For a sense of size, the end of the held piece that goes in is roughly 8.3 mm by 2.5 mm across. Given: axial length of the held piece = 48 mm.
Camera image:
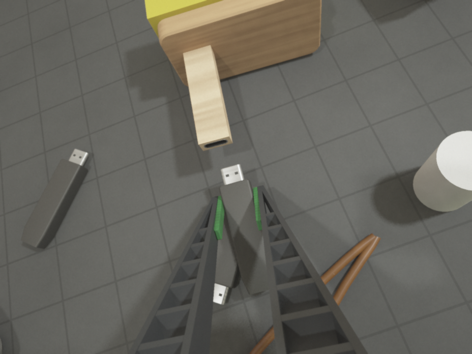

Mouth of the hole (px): [215, 143]
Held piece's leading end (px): [230, 166]
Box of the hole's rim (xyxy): [205, 140, 226, 147]
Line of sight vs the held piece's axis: 77 deg
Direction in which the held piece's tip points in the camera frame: [-0.25, -0.95, 0.21]
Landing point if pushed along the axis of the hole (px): [226, 148]
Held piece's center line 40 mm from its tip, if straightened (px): [250, 269]
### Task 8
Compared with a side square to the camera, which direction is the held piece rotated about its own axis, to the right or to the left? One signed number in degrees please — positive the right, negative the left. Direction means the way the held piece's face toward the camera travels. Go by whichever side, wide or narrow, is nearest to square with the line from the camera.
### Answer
-5
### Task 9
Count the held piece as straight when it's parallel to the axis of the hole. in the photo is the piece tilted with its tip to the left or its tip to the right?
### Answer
left
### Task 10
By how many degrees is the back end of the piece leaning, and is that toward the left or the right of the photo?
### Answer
3°, toward the right.
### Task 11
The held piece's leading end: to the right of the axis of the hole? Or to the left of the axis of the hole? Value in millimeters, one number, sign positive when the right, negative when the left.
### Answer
3.8
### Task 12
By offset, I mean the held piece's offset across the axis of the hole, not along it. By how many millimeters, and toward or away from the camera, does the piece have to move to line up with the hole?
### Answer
5.7 mm toward the camera.
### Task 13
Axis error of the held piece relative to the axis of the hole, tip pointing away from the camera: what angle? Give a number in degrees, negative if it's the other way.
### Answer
-9
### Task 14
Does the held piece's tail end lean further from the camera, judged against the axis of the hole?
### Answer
Yes
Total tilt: 10 deg
